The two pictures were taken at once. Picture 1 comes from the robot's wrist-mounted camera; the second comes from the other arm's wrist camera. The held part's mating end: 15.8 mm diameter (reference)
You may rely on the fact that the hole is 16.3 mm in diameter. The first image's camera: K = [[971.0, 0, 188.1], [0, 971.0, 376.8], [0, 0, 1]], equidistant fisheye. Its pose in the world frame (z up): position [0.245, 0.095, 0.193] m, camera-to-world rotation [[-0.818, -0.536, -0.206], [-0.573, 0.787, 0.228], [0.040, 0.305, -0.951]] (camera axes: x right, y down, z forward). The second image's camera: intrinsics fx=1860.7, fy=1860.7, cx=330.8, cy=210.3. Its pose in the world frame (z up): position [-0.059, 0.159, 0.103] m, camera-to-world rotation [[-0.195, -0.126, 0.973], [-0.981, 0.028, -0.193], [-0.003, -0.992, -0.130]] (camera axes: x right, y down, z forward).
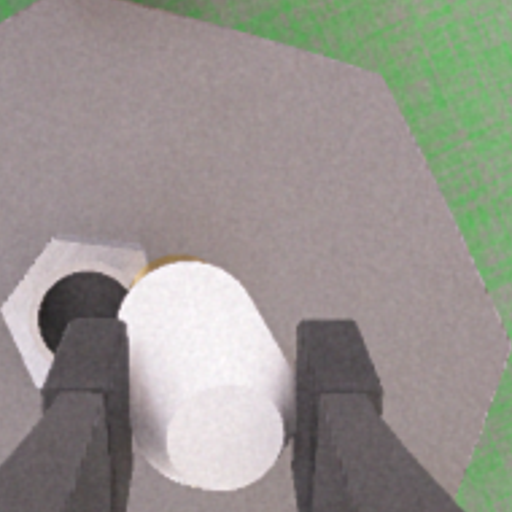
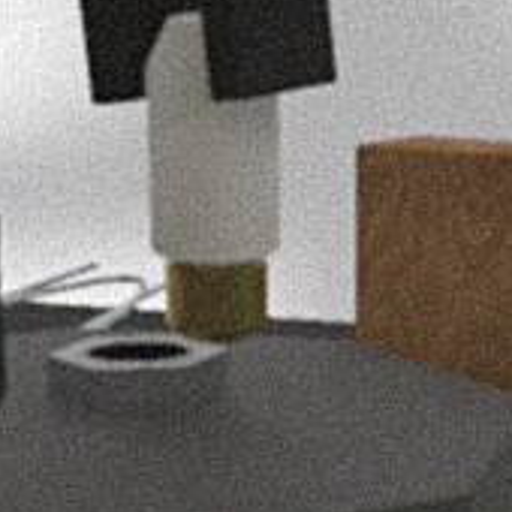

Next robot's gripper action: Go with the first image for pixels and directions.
Swing the held part's tail end 5° to the left and 5° toward the top of the picture, pivoting on its tip. Shift the held part 14.0 mm to the left and 4.3 mm toward the bottom of the picture. Then slide it straight in.
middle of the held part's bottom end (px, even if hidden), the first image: (175, 299)
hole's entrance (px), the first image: (87, 320)
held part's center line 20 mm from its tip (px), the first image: (192, 344)
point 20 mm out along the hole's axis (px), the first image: (79, 355)
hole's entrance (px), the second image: (137, 351)
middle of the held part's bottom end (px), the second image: (217, 332)
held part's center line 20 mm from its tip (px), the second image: (215, 207)
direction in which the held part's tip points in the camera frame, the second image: [0.00, 0.97, 0.25]
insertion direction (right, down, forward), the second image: [0.00, 0.99, 0.13]
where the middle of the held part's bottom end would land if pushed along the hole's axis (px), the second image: (217, 360)
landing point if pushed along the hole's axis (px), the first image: (175, 292)
